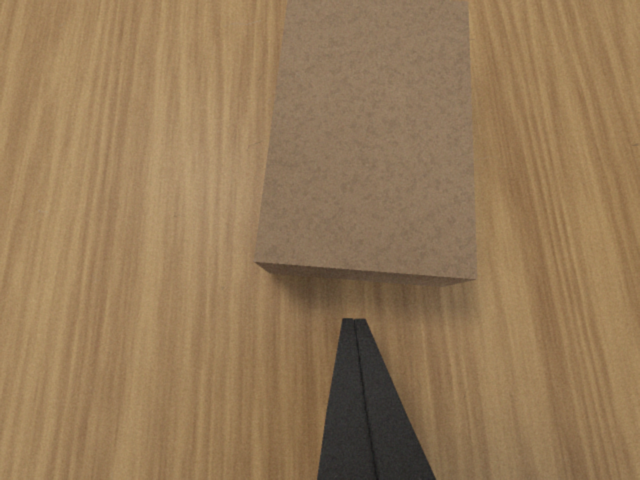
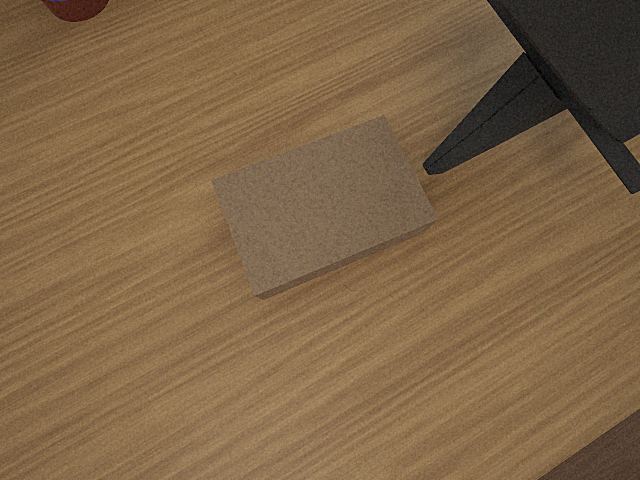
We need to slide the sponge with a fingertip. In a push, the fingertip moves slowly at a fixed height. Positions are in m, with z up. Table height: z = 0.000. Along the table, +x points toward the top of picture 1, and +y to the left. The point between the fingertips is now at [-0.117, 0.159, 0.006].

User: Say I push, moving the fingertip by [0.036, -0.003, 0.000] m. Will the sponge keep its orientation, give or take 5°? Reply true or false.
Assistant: true

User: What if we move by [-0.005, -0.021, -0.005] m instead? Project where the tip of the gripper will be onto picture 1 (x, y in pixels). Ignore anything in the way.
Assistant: [414, 349]
